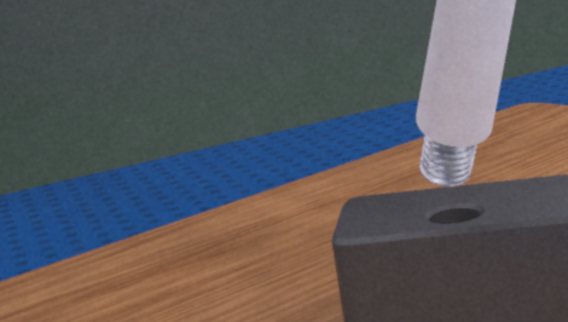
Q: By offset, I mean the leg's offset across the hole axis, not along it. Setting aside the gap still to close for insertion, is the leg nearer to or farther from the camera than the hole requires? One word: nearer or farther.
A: nearer

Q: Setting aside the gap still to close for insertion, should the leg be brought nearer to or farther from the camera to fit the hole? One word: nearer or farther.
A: farther

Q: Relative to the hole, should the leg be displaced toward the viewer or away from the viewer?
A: Away from the viewer

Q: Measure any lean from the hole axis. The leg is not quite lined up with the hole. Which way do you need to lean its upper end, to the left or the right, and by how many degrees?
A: To the left, 12.7°

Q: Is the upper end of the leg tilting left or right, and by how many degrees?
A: Right, 12.7 degrees

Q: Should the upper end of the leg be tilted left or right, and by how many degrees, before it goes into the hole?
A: Left, 12.7 degrees

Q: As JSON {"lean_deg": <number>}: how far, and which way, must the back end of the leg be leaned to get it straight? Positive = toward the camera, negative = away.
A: {"lean_deg": -27.5}

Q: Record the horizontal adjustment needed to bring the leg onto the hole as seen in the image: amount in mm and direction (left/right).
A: 1.2 mm right
